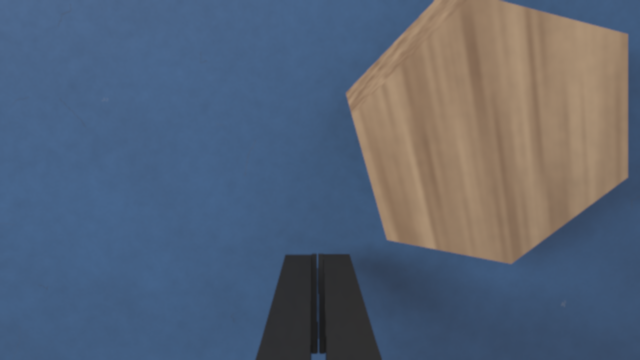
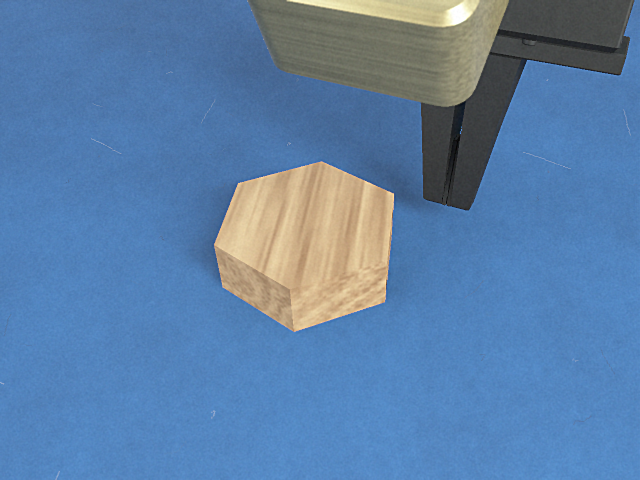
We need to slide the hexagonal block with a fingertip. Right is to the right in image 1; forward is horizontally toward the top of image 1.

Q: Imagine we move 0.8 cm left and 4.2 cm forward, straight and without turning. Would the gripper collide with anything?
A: No.
